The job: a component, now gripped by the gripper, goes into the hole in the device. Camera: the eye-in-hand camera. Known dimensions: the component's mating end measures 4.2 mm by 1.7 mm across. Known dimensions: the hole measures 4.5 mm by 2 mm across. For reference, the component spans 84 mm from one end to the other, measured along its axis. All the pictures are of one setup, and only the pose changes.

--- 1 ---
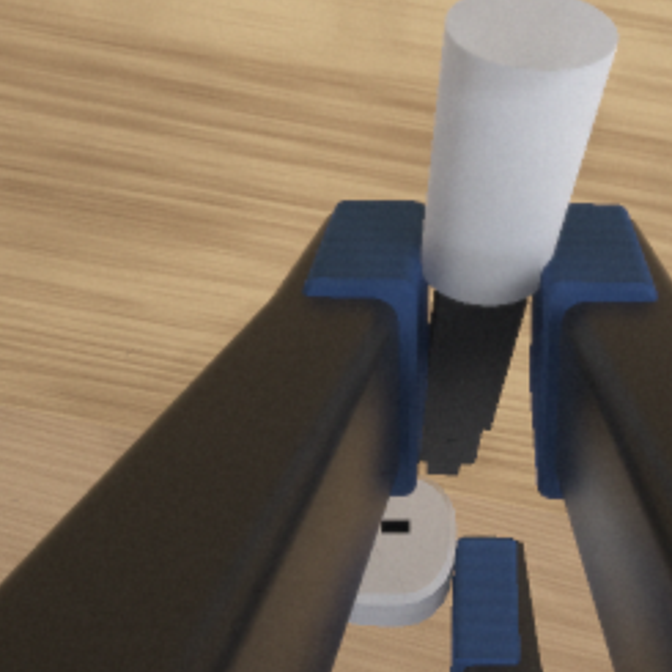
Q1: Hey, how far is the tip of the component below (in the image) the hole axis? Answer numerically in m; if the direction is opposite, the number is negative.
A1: -0.0001

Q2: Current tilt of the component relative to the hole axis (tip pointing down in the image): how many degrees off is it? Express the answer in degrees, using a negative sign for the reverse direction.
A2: 0

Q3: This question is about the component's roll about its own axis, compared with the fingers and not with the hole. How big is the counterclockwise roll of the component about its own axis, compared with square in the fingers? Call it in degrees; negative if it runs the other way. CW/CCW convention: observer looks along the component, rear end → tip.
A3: 0

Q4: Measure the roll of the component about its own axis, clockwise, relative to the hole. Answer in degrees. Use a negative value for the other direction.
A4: 0

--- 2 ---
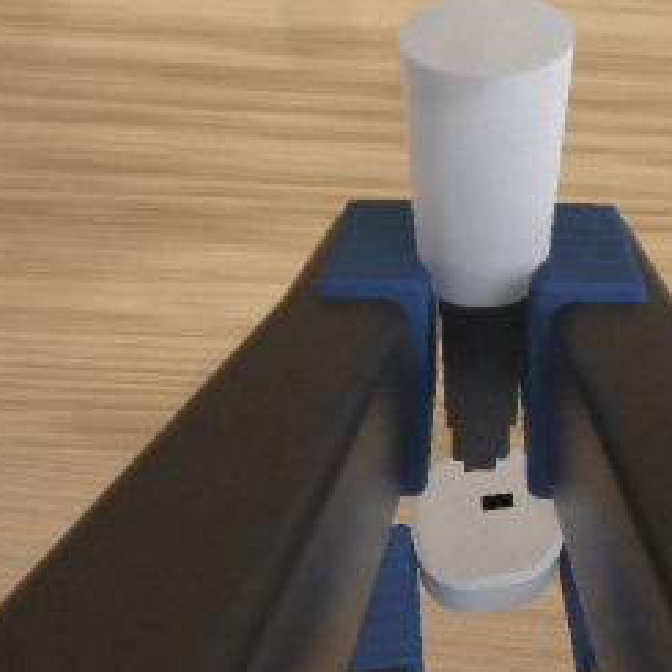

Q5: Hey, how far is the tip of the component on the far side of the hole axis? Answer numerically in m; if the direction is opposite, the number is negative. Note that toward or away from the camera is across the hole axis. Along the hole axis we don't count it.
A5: 0.0014

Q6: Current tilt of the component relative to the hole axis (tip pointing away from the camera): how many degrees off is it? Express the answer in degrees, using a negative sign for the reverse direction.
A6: 0

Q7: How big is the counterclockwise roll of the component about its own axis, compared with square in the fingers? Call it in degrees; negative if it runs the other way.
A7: 2

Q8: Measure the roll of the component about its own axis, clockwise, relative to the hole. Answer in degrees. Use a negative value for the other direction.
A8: 6

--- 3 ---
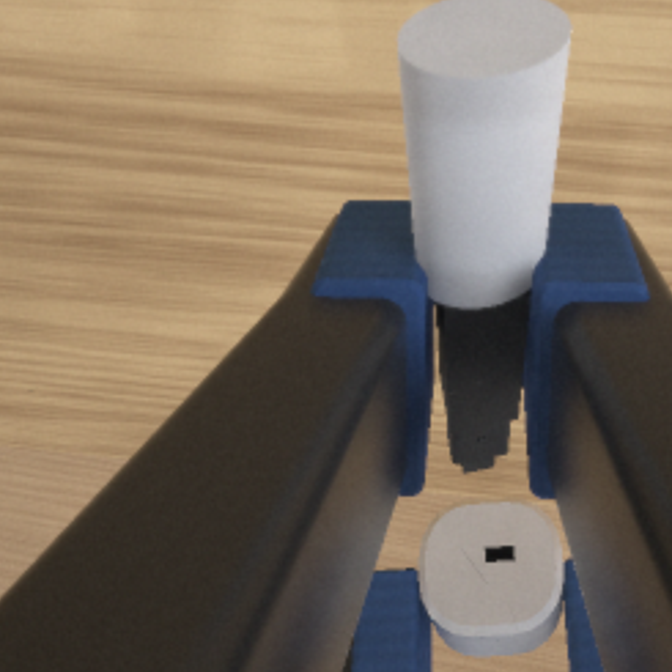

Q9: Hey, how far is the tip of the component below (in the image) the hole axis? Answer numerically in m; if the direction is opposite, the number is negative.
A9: -0.0046

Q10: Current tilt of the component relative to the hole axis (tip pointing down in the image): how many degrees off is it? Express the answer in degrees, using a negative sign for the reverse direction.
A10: -1

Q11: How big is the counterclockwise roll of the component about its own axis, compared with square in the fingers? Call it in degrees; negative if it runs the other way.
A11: 12

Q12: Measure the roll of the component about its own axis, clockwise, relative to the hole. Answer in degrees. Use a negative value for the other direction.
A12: -9

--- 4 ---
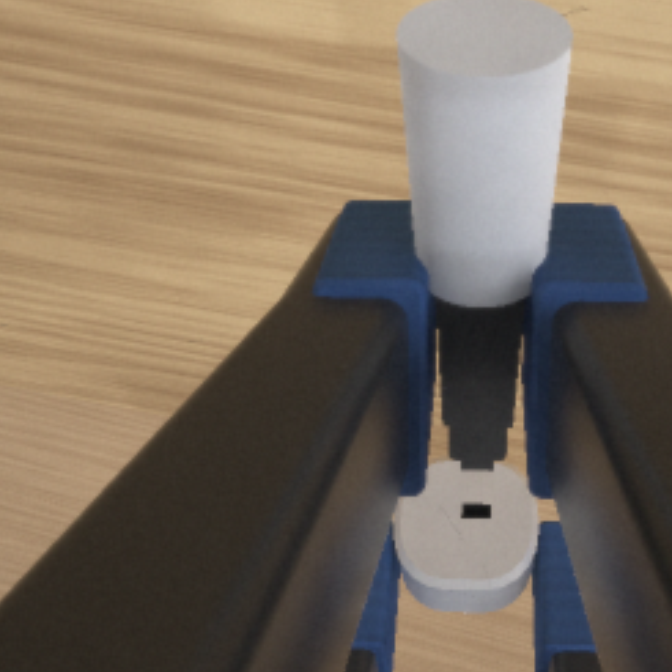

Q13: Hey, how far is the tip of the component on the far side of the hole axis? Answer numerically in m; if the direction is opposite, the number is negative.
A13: 0.0000

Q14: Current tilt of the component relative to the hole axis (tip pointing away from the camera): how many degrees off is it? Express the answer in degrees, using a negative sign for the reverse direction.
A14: 0

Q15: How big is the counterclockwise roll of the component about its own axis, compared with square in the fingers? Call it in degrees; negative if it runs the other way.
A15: 0

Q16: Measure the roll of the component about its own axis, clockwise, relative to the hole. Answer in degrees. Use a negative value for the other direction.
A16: 0

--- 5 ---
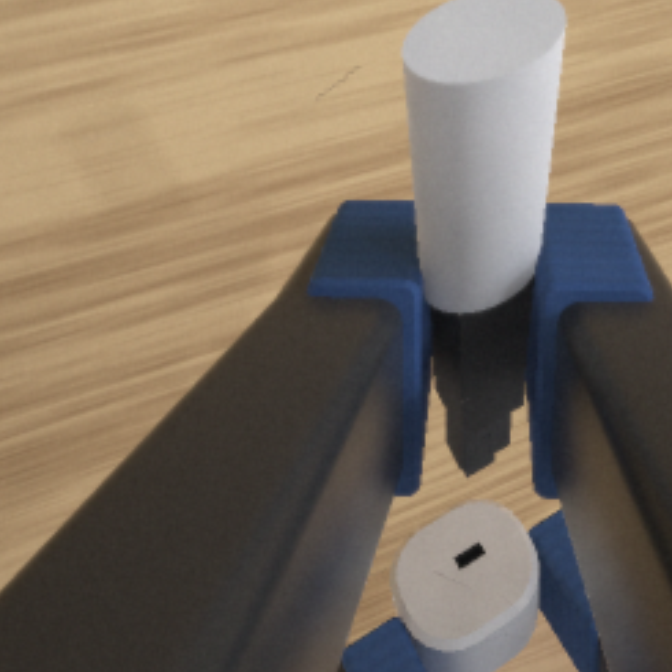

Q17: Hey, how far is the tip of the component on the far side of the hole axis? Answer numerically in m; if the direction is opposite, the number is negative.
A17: 0.0010

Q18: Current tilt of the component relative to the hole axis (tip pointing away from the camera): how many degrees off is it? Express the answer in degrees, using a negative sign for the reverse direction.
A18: 10

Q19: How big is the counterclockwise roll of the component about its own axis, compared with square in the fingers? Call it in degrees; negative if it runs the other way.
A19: 30

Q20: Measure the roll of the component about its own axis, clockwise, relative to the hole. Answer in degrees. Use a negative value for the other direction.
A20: 1

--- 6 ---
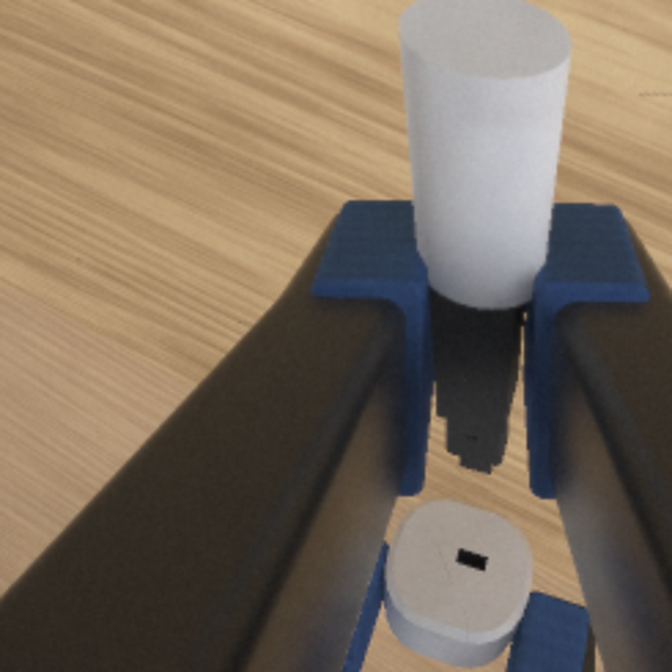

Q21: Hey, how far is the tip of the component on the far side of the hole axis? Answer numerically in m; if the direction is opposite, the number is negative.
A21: 0.0039

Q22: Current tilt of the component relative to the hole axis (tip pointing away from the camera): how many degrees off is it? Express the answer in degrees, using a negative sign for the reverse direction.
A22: 4

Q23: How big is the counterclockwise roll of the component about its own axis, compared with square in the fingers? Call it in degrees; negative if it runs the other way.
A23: -14

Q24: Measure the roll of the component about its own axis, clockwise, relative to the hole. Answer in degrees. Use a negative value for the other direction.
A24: -1

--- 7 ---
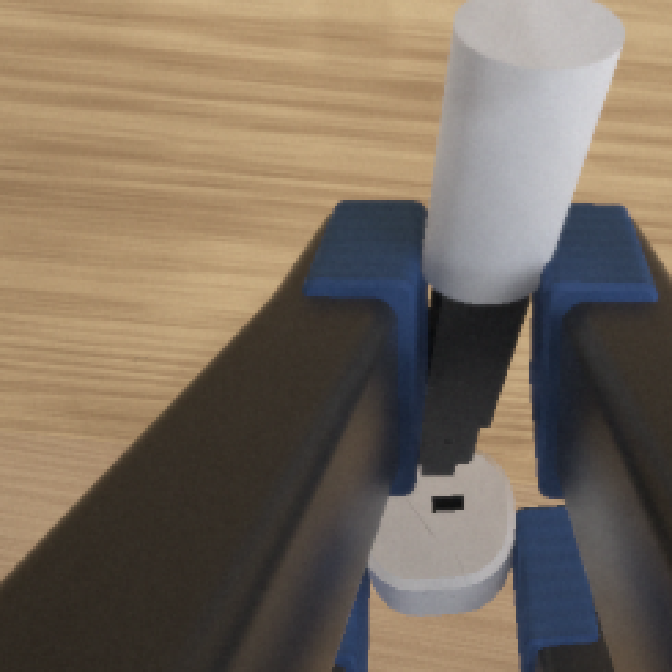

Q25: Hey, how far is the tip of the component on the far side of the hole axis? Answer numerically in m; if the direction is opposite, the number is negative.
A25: 0.0015

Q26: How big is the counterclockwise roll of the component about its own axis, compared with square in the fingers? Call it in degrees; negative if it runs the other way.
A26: 4

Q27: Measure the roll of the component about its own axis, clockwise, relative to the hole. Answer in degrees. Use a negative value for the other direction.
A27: 0
